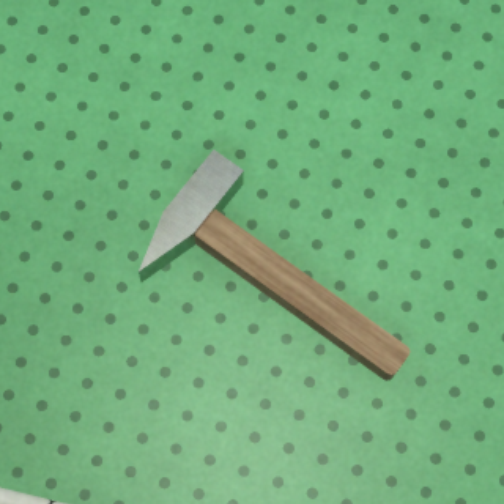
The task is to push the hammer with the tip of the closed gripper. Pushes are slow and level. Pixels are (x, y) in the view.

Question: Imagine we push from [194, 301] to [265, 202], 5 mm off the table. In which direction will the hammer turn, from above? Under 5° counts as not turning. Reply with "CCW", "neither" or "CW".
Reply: CCW
